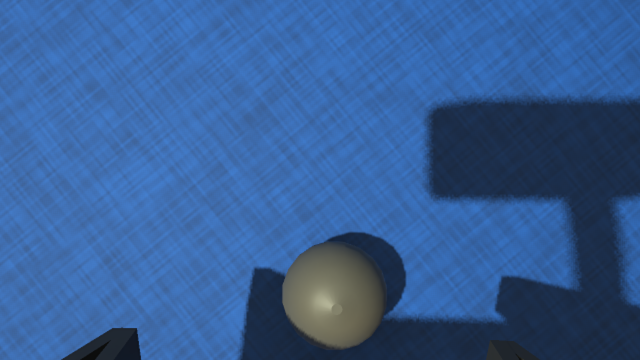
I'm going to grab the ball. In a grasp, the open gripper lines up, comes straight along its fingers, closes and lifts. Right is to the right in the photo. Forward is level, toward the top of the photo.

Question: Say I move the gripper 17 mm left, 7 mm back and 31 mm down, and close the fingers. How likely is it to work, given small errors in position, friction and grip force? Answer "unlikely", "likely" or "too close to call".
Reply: unlikely

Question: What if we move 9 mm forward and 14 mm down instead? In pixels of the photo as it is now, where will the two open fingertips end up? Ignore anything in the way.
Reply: [165, 290] and [462, 300]
